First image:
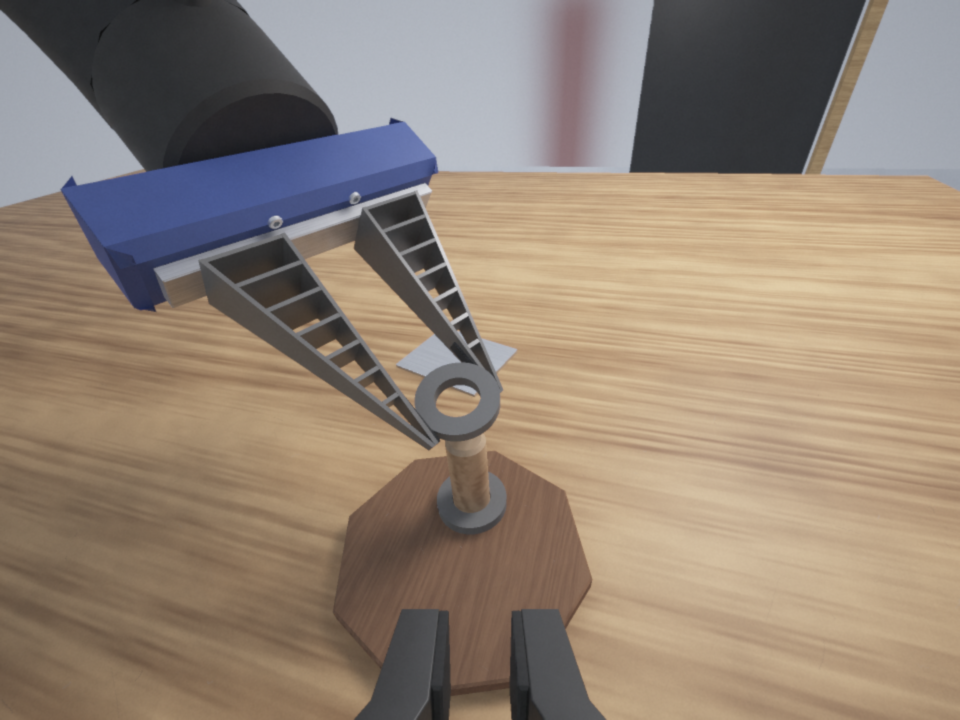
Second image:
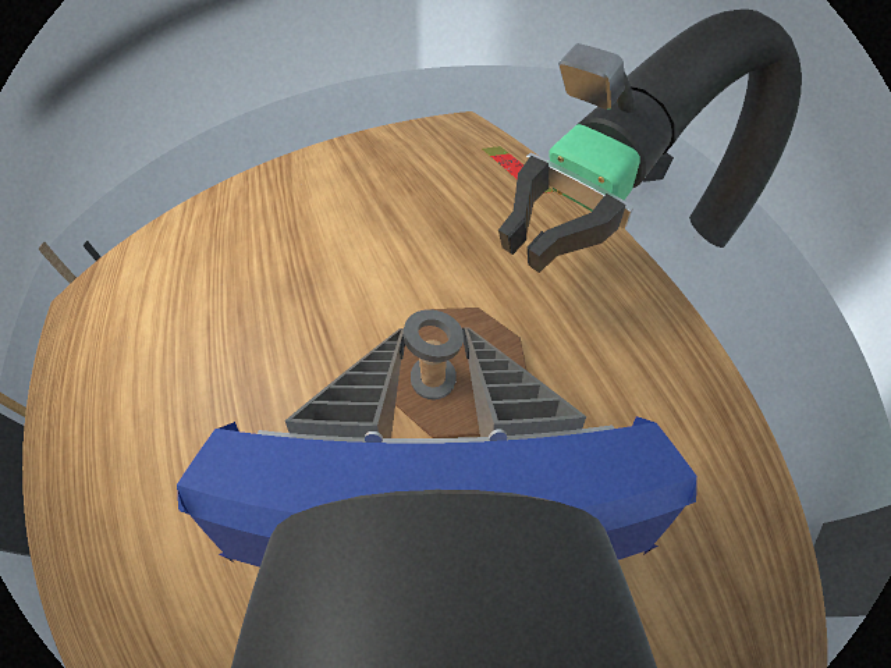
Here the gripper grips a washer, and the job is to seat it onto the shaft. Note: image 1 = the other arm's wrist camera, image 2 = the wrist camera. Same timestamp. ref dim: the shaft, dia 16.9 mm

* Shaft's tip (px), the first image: (464, 438)
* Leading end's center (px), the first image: (458, 404)
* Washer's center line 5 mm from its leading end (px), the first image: (457, 397)
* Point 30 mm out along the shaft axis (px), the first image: (458, 380)
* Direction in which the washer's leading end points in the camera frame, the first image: [0.06, 0.60, 0.79]
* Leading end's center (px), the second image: (432, 338)
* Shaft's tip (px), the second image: (432, 350)
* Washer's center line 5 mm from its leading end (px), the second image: (434, 332)
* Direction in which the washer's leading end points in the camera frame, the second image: [-0.23, 0.63, 0.74]
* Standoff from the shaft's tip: 1.8 cm
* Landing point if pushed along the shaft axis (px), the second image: (432, 352)
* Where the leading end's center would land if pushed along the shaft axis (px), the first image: (462, 436)

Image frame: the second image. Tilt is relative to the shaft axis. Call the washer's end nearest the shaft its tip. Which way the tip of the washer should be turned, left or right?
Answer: It should be turned to the right.

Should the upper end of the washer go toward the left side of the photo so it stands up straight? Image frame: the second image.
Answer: Yes

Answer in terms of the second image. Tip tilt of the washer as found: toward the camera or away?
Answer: As found, the tip is tilted 10° toward the camera.

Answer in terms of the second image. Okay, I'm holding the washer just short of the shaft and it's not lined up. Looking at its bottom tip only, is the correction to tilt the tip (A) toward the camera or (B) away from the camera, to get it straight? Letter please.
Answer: B

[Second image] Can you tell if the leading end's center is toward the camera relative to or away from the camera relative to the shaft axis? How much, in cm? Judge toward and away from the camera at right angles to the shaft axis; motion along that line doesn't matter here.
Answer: Toward, 0.1 cm

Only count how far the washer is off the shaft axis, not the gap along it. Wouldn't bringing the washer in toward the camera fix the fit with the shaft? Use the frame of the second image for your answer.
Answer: No
